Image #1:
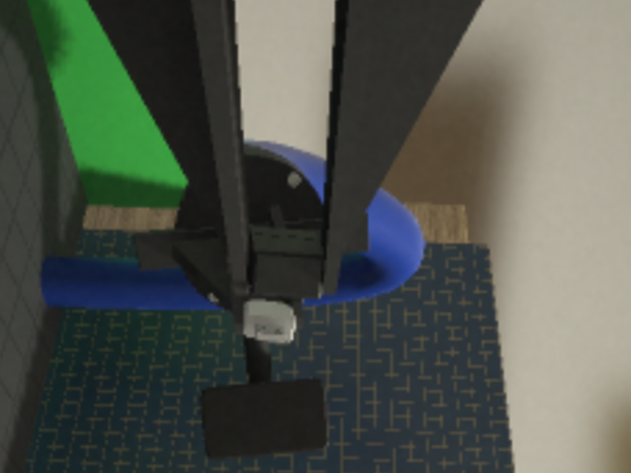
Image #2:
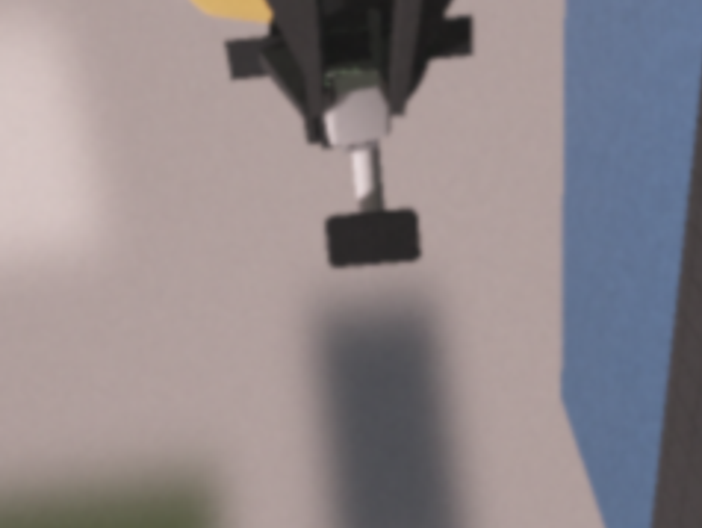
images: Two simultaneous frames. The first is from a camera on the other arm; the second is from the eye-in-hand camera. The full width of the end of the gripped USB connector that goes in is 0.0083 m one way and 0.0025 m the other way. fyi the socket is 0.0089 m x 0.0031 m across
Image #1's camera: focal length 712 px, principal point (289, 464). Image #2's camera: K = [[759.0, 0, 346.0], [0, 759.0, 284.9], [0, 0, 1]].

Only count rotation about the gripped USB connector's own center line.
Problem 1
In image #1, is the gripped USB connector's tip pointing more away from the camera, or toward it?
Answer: Toward
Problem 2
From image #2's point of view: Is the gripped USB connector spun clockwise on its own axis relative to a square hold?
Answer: No
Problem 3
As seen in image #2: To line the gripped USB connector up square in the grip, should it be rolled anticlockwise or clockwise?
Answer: Clockwise
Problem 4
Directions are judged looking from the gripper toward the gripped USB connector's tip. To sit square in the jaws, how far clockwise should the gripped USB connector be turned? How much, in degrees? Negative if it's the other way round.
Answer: 12
